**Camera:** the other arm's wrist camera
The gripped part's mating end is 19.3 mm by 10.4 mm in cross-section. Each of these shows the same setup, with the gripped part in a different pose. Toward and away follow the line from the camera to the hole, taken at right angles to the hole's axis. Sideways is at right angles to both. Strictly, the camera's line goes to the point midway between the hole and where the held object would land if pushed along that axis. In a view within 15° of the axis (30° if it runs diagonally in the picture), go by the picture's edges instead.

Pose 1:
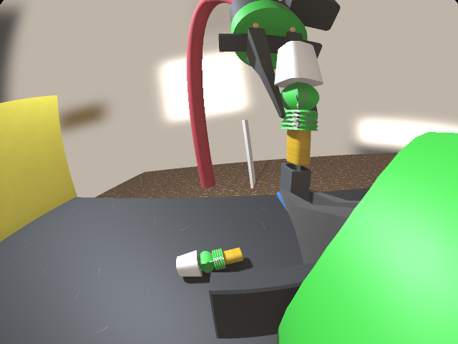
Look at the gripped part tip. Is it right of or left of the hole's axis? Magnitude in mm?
Right, 1.1 mm
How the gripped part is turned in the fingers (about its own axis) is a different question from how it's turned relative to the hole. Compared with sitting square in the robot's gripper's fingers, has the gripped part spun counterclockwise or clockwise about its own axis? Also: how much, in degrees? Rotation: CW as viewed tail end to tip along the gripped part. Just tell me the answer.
Counterclockwise, 10.5°
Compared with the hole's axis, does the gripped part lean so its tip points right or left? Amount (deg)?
0.0°
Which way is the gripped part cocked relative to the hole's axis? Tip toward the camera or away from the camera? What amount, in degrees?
0.0°
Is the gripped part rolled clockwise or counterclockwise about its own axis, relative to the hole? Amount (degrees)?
Counterclockwise, 10.5°
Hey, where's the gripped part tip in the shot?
(297, 162)
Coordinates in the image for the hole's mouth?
(295, 166)
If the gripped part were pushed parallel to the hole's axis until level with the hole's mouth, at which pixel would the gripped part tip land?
(297, 167)
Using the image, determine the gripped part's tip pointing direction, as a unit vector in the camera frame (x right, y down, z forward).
[0.03, 0.96, 0.29]

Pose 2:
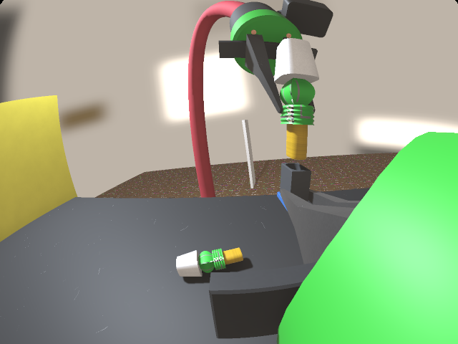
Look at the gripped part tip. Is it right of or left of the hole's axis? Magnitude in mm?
Left, 0.1 mm
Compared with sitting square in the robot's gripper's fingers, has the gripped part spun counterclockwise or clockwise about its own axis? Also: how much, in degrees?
0.0°
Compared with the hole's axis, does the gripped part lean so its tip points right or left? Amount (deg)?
Right, 0.1°
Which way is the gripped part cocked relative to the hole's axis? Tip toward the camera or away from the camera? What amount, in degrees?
Away, 0.1°
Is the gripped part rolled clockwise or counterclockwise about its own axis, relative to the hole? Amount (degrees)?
0.0°
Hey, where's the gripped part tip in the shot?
(295, 157)
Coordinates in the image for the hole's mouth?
(295, 166)
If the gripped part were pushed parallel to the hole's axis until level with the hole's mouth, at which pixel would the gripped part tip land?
(295, 166)
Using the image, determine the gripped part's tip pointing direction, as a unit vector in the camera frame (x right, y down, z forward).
[0.03, 0.96, 0.29]

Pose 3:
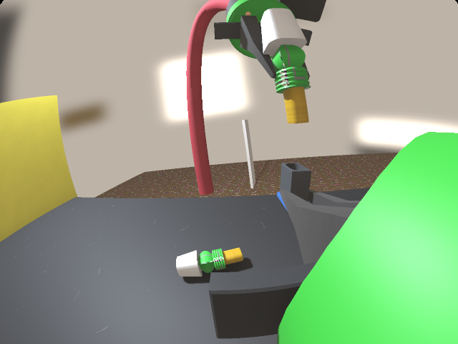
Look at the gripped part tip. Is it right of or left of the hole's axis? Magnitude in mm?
Right, 0.7 mm
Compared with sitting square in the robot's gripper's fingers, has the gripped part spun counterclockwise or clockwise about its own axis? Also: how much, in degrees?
0.0°
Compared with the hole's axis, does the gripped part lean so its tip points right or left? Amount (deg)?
Right, 7.5°
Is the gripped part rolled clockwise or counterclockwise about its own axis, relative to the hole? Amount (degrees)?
0.0°
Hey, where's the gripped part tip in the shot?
(298, 122)
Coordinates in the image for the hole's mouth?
(295, 166)
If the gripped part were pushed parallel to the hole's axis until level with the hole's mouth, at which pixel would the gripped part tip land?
(296, 167)
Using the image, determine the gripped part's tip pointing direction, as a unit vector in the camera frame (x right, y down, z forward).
[0.17, 0.94, 0.29]

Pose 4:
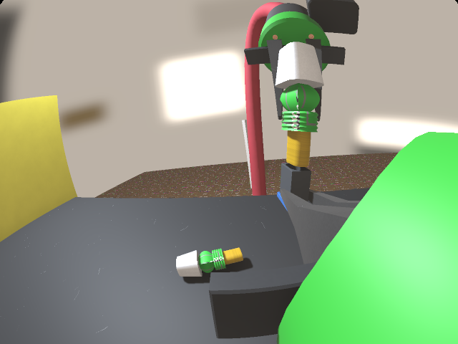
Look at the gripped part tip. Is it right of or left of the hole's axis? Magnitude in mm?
Right, 1.0 mm
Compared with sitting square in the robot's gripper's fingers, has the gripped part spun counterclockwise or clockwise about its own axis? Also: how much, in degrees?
Counterclockwise, 31.5°
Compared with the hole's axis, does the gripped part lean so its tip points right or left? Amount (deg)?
Left, 0.7°
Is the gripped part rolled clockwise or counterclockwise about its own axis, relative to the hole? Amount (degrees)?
Counterclockwise, 8.7°
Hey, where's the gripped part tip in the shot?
(297, 163)
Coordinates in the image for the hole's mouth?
(295, 166)
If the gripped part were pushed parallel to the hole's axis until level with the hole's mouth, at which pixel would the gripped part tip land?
(296, 167)
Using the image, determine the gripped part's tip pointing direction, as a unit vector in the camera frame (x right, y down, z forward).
[0.02, 0.96, 0.29]

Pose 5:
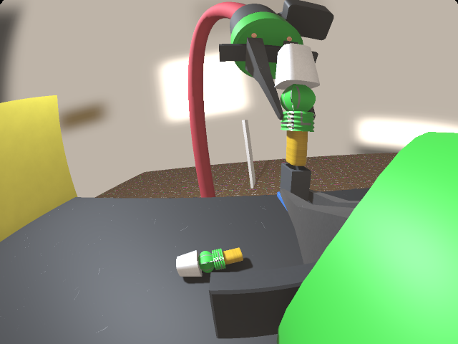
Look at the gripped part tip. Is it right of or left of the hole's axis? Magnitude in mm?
0.0 mm
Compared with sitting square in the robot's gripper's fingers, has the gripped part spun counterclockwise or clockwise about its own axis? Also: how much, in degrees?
0.0°
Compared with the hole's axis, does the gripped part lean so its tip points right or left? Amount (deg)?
0.0°
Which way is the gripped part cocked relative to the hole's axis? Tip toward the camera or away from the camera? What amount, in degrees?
0.0°
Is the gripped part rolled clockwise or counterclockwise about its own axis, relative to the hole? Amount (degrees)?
0.0°
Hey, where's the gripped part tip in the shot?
(295, 162)
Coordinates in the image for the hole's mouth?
(295, 166)
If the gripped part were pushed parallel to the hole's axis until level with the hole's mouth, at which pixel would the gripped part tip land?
(295, 166)
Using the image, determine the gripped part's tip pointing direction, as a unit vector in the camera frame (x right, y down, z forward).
[0.03, 0.96, 0.29]

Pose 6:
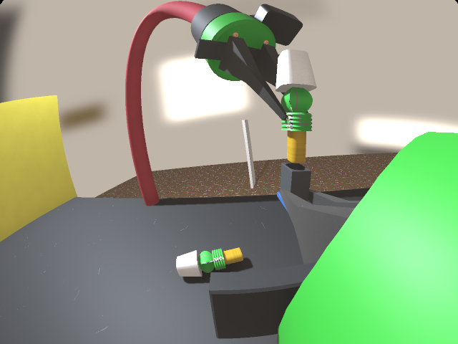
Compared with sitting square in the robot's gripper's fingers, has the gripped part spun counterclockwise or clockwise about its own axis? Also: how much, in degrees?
Clockwise, 28.5°
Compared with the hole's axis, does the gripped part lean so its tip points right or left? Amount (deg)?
Right, 1.0°
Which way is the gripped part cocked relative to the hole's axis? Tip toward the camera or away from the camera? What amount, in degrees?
Toward, 0.4°
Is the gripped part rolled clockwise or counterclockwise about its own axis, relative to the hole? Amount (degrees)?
Clockwise, 3.3°
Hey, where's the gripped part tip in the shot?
(295, 160)
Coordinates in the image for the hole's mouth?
(295, 166)
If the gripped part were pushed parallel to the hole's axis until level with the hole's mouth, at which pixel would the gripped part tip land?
(295, 163)
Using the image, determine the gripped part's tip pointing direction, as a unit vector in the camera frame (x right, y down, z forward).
[0.04, 0.96, 0.28]

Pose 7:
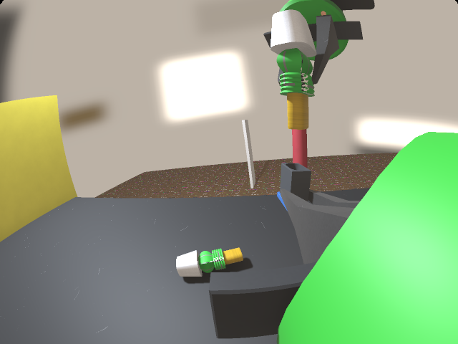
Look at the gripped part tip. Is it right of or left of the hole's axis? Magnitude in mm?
Right, 1.0 mm
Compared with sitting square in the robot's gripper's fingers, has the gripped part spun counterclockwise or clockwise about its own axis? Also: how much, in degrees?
Clockwise, 1.9°
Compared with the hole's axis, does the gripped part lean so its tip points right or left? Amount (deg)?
Right, 0.5°
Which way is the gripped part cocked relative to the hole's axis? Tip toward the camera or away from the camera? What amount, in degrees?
Away, 3.1°
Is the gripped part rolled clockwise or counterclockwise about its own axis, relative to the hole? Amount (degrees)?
Clockwise, 42.9°
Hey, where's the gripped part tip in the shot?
(298, 128)
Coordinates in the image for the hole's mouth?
(295, 166)
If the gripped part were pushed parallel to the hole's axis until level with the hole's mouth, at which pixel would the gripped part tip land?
(296, 167)
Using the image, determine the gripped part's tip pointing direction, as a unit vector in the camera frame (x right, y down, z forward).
[0.06, 0.94, 0.34]

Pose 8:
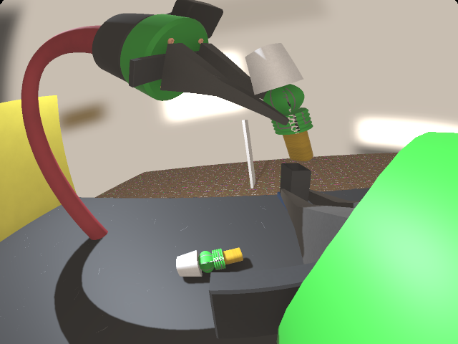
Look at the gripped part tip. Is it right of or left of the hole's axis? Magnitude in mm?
Right, 3.7 mm
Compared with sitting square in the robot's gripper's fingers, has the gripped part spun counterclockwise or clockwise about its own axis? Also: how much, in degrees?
Clockwise, 26.1°
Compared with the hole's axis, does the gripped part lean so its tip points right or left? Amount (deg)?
Right, 17.0°
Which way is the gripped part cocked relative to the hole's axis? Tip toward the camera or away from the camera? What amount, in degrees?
Away, 15.9°
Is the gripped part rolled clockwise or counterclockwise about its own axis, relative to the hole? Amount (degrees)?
Counterclockwise, 28.8°
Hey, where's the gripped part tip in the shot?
(301, 157)
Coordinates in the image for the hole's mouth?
(295, 166)
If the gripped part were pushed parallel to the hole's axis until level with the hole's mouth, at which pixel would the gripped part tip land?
(300, 164)
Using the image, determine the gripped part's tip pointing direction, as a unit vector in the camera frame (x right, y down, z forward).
[0.40, 0.83, 0.39]
